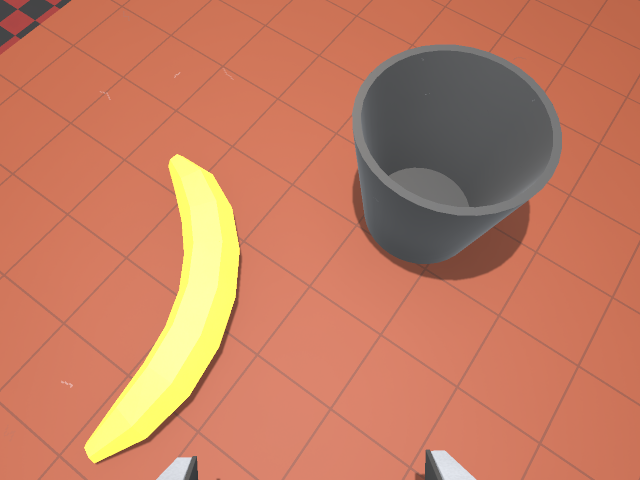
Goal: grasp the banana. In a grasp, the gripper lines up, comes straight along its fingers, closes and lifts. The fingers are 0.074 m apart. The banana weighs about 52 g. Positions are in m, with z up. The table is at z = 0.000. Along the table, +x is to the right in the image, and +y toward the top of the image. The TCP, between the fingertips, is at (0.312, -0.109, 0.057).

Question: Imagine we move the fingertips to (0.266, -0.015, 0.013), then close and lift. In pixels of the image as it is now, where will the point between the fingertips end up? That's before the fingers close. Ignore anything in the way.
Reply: (216, 255)

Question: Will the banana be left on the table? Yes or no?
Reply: No
